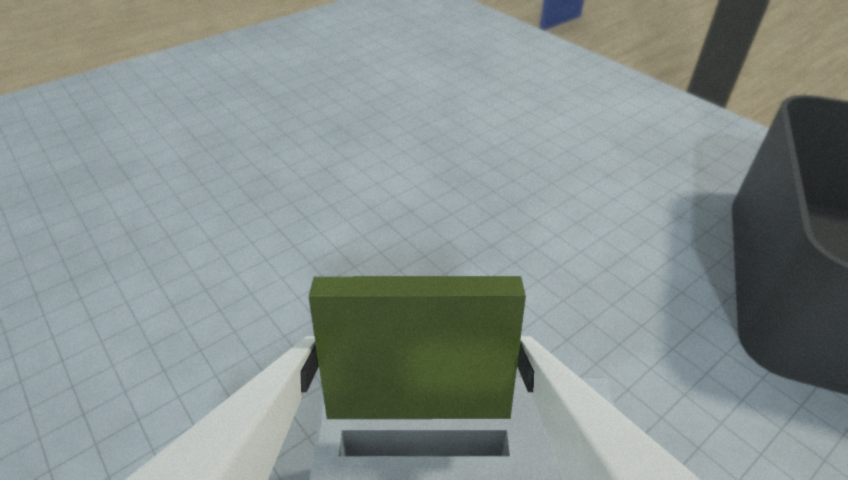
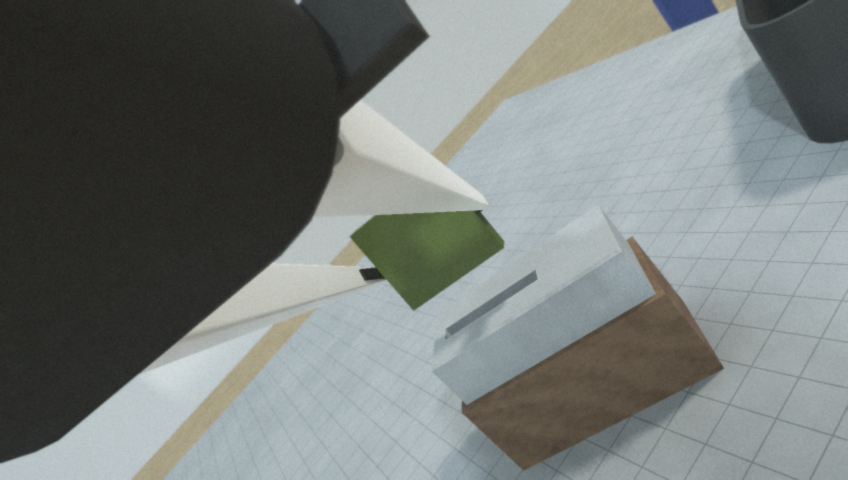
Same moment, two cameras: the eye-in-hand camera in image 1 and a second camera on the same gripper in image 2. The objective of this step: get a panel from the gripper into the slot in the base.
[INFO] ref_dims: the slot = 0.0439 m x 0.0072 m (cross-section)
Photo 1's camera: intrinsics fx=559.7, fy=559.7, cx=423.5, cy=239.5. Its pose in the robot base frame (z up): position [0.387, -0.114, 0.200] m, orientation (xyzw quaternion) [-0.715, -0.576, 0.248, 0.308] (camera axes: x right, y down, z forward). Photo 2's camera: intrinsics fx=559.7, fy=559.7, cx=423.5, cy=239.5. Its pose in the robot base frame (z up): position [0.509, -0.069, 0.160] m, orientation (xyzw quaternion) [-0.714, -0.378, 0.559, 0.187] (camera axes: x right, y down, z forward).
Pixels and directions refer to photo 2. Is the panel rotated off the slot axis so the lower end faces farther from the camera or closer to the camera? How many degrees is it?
Closer, 9.4°

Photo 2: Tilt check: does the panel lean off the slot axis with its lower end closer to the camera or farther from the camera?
Closer

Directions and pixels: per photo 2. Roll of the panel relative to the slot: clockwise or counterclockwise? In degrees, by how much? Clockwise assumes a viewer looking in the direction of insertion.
0.0°

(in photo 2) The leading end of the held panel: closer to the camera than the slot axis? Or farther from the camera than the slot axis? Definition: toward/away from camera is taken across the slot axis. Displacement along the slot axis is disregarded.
Farther

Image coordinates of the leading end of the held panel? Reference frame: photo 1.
(418, 408)

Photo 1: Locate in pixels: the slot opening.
(424, 442)

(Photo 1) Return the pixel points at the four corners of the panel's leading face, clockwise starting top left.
(330, 398), (507, 397), (510, 419), (326, 419)

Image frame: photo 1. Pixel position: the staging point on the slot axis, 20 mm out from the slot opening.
(424, 402)

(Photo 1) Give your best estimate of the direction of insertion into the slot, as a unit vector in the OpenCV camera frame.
[0.00, 0.73, 0.69]

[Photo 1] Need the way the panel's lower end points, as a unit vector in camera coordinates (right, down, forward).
[0.00, 0.83, 0.55]

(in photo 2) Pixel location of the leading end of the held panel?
(458, 277)

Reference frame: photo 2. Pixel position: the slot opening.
(489, 305)

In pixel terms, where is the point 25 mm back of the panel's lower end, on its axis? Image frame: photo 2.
(415, 226)

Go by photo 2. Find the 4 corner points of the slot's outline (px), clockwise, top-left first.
(445, 328), (535, 269), (537, 279), (445, 339)

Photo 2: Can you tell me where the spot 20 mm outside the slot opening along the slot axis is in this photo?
(455, 270)

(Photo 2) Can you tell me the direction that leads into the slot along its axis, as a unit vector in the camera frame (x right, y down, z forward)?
[0.66, 0.69, 0.30]

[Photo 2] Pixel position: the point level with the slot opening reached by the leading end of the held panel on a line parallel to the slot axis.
(486, 306)

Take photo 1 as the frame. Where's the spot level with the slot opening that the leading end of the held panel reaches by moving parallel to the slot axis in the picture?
(419, 442)

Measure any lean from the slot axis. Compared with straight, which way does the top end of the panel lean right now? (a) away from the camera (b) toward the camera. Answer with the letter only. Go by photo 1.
a

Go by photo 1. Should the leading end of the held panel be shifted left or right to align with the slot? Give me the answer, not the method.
Right

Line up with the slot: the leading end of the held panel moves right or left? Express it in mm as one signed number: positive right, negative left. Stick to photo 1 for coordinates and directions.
1.3
